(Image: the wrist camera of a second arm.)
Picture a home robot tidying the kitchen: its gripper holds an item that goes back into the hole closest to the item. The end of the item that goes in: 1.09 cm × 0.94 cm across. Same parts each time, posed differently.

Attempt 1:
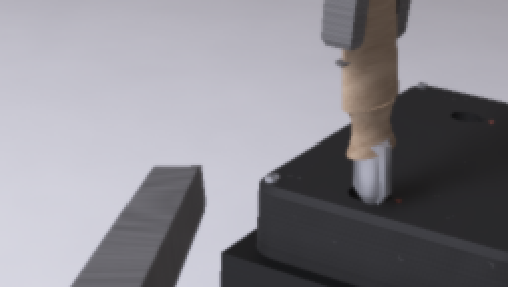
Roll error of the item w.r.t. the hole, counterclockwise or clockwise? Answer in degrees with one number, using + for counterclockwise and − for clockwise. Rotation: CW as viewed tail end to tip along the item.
-21
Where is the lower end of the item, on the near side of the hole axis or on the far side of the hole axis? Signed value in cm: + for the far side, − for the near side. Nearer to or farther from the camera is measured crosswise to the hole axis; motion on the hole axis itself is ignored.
-0.7
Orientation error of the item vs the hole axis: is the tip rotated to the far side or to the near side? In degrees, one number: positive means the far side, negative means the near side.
9

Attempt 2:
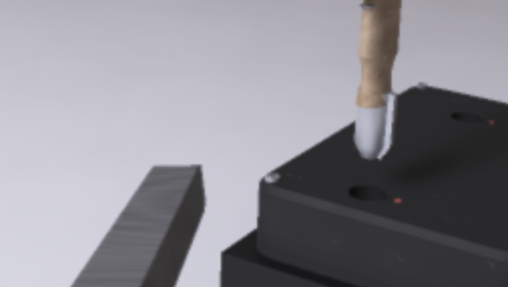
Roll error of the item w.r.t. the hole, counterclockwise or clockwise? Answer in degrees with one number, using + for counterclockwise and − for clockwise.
0
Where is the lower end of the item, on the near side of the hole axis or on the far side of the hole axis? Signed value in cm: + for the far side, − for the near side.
0.0
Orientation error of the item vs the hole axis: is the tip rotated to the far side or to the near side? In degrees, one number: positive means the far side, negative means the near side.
0

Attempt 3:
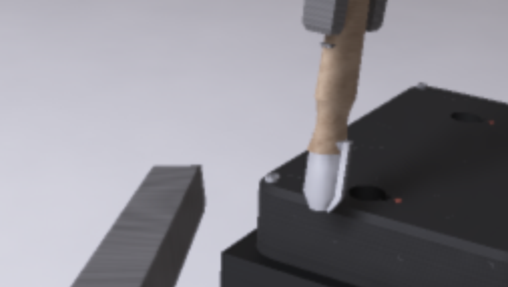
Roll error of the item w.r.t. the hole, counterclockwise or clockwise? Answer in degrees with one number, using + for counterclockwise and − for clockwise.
1
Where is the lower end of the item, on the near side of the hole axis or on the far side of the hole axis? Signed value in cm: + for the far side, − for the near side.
-1.7
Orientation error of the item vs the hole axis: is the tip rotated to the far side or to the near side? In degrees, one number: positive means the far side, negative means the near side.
-8

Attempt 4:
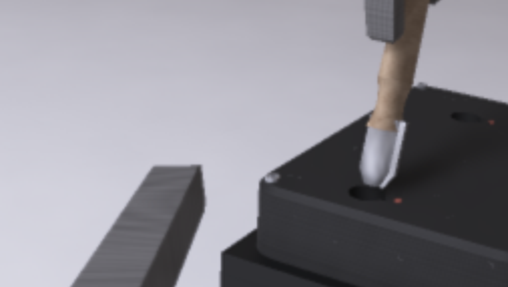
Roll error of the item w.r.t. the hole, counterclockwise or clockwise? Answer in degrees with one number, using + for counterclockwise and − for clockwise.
0
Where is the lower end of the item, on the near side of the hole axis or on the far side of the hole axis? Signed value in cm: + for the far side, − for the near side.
0.1
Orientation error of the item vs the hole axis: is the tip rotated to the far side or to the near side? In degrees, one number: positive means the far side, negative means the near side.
-16

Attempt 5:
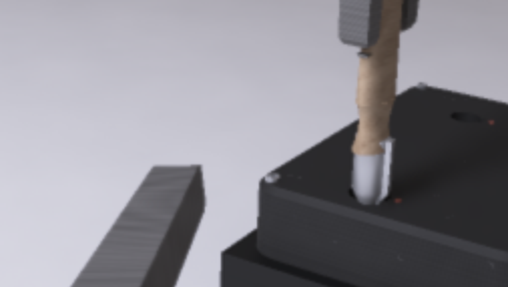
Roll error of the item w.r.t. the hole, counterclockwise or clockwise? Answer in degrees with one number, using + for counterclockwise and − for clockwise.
0
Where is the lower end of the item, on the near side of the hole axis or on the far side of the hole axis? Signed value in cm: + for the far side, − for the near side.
-0.6
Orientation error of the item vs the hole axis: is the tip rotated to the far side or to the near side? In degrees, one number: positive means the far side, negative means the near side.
0

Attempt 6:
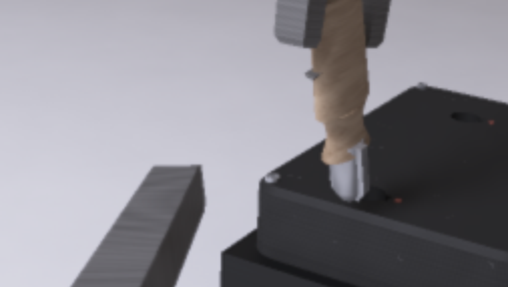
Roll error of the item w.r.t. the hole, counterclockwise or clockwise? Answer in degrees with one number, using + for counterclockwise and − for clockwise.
-14
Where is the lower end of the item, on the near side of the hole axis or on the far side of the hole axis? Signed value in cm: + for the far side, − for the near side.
-1.3
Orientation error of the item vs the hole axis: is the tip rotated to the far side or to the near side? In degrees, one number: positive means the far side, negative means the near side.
18

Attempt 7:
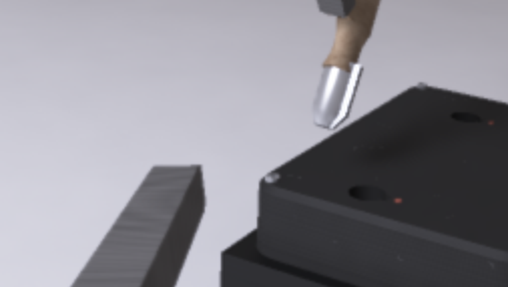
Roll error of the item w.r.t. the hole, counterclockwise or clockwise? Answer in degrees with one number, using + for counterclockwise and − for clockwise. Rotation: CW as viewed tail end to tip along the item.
-1
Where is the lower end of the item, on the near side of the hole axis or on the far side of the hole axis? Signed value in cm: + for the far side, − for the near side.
0.8
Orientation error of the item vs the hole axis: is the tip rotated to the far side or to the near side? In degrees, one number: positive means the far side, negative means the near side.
-29
